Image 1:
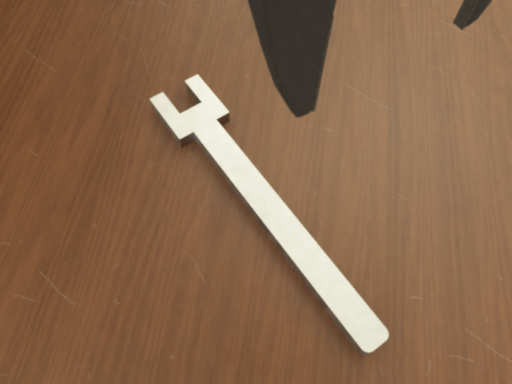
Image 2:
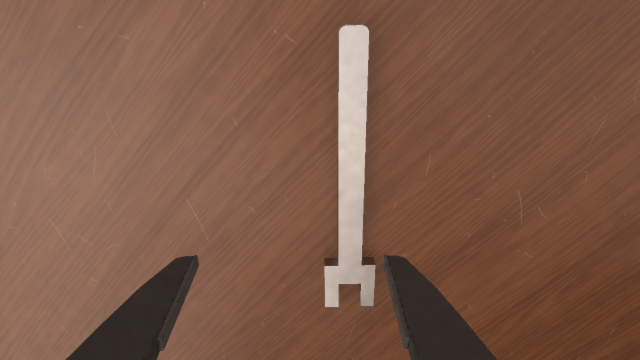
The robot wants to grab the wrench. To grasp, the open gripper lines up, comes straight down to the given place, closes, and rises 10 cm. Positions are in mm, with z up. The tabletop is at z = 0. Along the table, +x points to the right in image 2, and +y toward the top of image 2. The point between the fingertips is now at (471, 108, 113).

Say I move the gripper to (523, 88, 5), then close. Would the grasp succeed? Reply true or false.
true

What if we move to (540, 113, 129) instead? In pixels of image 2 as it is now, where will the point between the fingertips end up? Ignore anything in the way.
(510, 272)

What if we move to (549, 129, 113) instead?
(526, 203)

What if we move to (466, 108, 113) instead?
(276, 260)

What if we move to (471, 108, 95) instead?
(293, 231)
